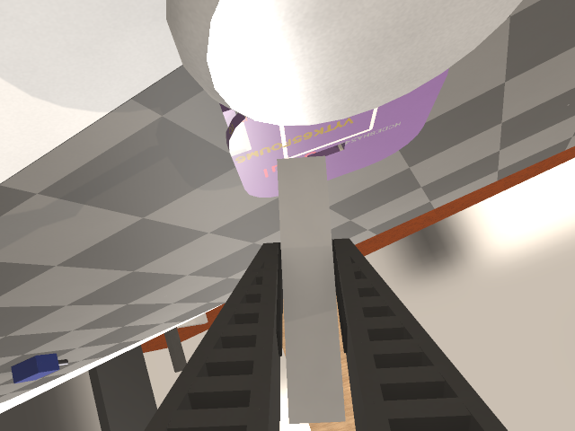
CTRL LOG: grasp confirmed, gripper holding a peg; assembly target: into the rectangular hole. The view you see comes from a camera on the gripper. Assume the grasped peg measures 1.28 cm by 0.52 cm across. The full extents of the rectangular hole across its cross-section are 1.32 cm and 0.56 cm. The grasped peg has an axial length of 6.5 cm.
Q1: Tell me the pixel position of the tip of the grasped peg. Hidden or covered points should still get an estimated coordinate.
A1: (301, 161)

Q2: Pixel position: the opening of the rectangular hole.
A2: (326, 152)

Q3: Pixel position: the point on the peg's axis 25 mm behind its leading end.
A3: (306, 252)

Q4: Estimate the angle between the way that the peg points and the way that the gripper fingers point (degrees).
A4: 43 degrees

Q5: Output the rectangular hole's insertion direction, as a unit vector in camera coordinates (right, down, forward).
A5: [-0.34, -0.90, 0.29]

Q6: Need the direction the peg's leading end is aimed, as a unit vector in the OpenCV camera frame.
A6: [-0.05, -0.96, 0.28]

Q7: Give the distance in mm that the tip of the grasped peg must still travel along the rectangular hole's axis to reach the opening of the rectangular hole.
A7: 11 mm

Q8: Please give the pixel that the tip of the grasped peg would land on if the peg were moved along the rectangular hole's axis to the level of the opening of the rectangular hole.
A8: (286, 125)

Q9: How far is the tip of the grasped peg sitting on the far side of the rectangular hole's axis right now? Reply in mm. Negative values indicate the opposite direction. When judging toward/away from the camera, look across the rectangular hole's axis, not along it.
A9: -29

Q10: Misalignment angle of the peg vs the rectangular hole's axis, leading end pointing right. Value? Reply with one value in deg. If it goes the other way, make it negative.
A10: 17

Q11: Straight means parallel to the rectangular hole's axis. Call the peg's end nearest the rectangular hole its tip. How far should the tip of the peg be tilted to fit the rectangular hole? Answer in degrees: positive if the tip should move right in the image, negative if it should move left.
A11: -17°
